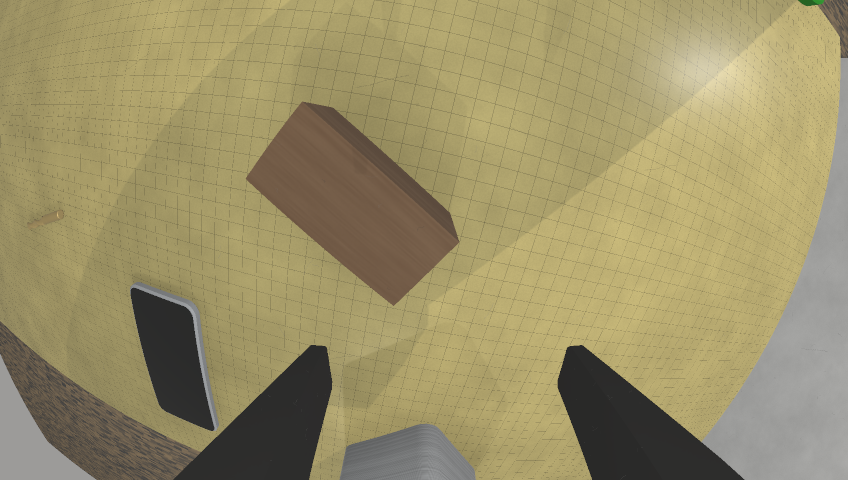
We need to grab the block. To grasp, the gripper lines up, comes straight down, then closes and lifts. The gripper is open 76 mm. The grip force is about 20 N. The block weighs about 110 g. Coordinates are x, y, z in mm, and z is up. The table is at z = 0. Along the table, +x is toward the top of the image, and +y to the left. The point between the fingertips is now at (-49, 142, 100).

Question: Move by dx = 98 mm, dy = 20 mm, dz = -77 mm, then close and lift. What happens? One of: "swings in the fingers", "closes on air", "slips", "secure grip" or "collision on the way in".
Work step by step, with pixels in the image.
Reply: Open fingertips: (316, 76) and (479, 75)
Their height above the table: 23 mm
Way in: clear.
Between the pads: nothing. They close 5 mm to the side of it.
Answer: closes on air

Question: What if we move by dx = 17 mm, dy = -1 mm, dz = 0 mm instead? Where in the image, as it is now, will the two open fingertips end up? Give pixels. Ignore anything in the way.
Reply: (324, 321) and (574, 322)

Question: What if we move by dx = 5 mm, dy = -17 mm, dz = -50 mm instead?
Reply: (392, 283) and (560, 284)

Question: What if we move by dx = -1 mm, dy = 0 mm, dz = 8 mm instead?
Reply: (324, 382) and (569, 381)

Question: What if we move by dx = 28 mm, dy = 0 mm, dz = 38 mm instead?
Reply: (265, 374) and (646, 369)

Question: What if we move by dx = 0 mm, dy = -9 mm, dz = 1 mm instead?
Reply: (356, 369) and (586, 364)

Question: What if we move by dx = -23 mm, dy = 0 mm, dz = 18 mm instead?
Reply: (329, 451) and (562, 447)

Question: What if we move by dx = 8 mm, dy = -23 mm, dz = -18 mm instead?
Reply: (401, 318) and (602, 314)
